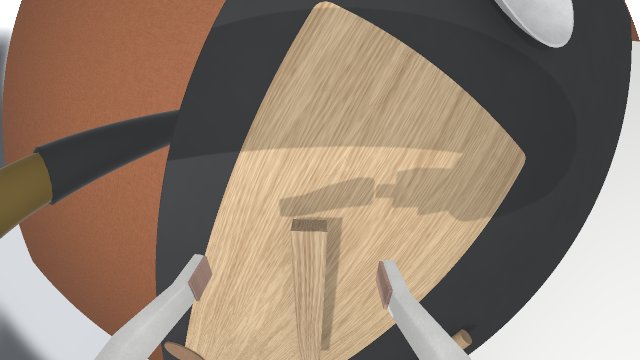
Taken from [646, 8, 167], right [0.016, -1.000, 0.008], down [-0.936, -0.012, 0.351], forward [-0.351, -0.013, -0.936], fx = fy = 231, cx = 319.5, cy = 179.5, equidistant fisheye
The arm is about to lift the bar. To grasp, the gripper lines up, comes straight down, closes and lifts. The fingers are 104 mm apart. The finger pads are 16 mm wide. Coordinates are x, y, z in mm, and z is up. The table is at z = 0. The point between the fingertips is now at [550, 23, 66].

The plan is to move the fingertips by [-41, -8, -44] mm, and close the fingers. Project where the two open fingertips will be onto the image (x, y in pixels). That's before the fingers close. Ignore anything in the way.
[247, 268] and [367, 270]

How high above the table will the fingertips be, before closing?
22 mm

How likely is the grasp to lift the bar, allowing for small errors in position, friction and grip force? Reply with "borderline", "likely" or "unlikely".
unlikely

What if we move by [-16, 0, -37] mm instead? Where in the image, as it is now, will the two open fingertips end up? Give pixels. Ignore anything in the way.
[231, 250] and [363, 253]

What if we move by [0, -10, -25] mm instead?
[235, 244] and [383, 245]
